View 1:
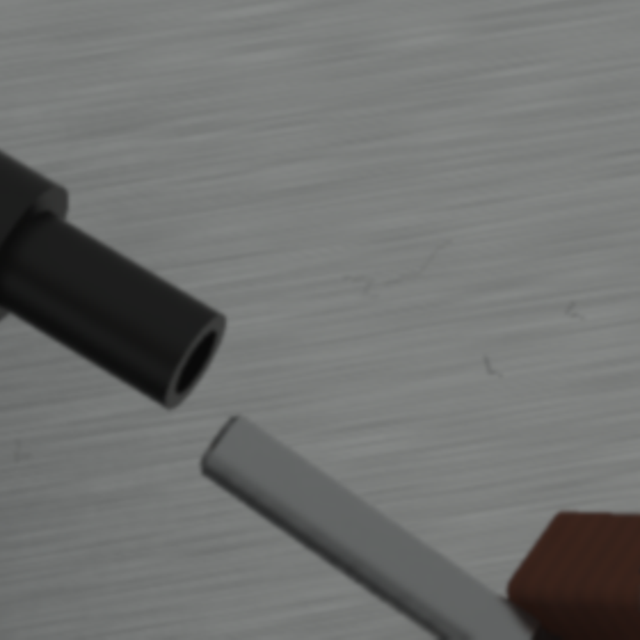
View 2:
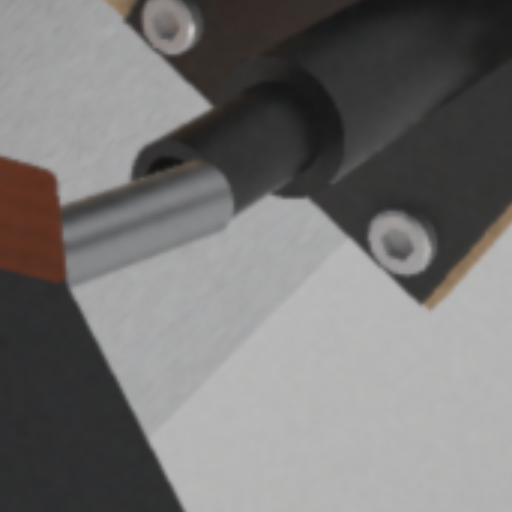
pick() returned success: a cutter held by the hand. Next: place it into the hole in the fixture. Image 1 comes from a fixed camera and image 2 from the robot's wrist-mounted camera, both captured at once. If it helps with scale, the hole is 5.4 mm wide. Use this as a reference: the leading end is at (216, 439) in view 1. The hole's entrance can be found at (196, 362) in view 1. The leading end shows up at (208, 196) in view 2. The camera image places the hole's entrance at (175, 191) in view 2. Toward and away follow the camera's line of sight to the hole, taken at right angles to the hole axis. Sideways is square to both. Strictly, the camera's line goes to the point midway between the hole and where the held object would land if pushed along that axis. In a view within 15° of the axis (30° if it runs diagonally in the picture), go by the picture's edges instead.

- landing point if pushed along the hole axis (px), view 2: (249, 170)
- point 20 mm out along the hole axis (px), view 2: (6, 294)
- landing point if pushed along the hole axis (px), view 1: (149, 399)

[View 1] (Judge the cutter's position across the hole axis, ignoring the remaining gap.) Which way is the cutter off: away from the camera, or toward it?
toward

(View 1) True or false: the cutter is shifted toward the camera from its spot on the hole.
True
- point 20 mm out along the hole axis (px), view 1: (436, 507)

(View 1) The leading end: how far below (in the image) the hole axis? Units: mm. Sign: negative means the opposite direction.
+3.9

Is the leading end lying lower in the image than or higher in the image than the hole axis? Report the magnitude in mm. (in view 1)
3.9 mm lower

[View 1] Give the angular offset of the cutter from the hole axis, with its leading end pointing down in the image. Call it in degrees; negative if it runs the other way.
-4

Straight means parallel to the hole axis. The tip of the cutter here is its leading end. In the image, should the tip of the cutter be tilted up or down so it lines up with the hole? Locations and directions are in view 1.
down
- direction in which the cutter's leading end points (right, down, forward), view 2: [0.73, -0.11, 0.67]

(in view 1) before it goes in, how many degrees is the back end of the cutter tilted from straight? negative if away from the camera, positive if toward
-8°

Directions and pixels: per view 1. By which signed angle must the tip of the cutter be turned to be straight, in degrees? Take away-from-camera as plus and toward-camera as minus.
+8°
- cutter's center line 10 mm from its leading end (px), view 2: (109, 231)
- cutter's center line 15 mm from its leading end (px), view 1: (396, 566)
